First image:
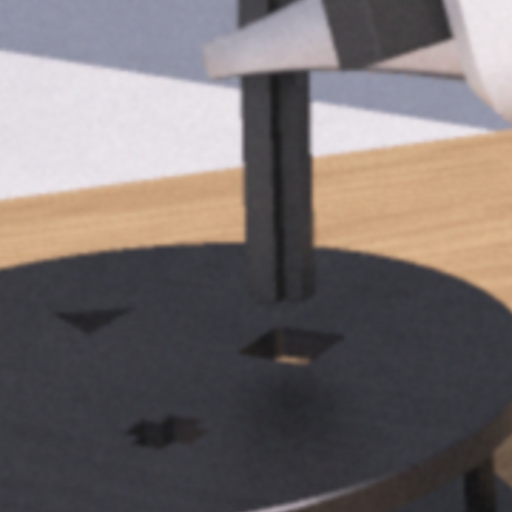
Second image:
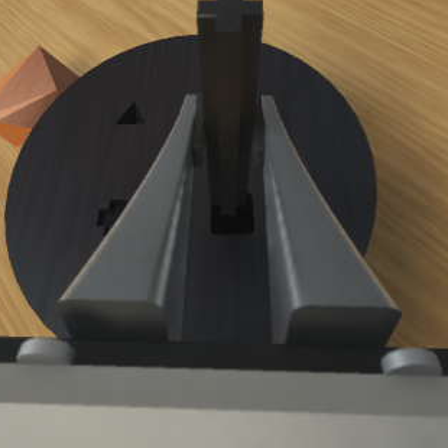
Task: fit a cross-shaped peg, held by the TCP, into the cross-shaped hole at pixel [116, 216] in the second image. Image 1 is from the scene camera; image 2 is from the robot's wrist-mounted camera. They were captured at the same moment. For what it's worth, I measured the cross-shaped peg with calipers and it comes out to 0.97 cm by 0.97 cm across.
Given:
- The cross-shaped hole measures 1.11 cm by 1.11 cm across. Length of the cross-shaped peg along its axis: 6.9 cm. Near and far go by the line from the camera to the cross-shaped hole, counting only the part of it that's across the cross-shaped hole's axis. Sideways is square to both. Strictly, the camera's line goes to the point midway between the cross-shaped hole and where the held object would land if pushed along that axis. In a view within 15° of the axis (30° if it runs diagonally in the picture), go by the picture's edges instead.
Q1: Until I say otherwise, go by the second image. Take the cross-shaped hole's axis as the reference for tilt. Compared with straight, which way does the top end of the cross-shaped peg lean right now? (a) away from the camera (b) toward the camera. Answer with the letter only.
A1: b

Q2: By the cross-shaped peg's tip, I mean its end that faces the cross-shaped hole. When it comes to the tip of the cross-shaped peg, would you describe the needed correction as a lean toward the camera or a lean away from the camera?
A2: Toward

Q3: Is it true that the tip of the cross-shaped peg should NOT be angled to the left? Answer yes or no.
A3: yes

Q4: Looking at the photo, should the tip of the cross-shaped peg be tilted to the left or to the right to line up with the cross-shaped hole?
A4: To the right.

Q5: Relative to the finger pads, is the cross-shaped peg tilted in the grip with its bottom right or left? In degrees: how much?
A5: 0 deg
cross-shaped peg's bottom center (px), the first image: (281, 295)
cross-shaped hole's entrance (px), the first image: (167, 430)
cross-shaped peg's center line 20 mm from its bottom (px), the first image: (277, 165)
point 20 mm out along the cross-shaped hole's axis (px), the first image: (154, 293)
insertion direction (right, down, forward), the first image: [0.05, 0.96, 0.27]
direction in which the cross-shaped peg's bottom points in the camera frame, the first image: [0.02, 0.98, 0.21]
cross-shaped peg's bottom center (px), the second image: (228, 199)
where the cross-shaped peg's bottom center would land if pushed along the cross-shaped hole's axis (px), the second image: (229, 210)
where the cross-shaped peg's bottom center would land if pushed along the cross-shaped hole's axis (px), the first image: (285, 345)

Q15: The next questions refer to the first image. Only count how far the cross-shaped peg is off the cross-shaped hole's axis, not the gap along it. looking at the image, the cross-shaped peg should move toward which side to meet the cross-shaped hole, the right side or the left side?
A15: the left side

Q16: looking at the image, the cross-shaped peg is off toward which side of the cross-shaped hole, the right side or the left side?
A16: the right side
